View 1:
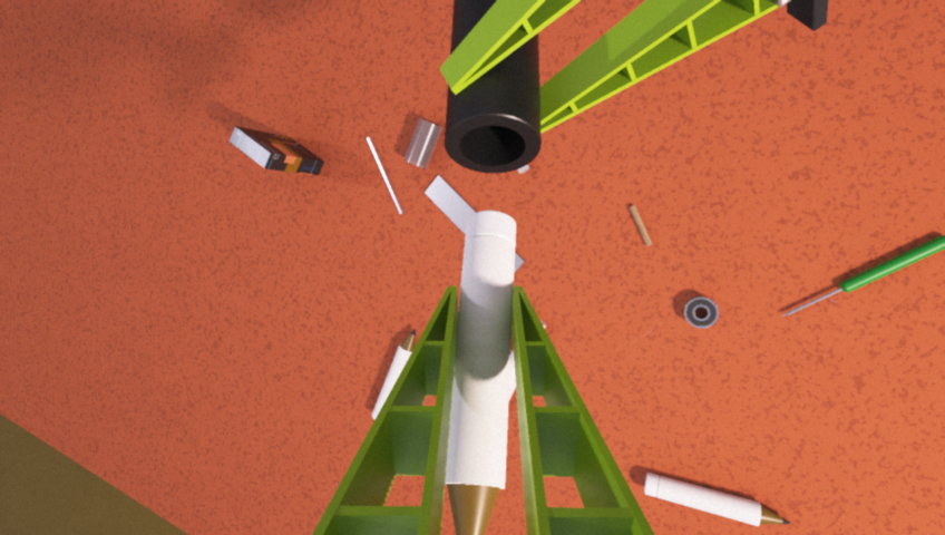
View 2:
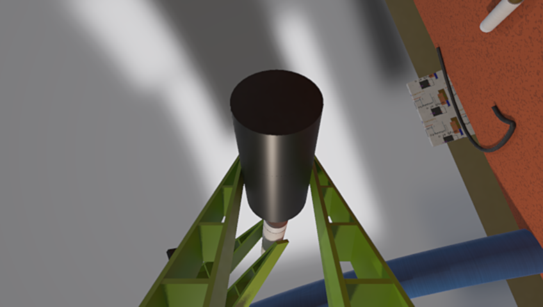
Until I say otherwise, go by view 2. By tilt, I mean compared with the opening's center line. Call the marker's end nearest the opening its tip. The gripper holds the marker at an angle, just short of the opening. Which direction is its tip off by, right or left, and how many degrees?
Right, 4 degrees
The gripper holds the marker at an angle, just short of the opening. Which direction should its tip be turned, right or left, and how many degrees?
Left, 4 degrees
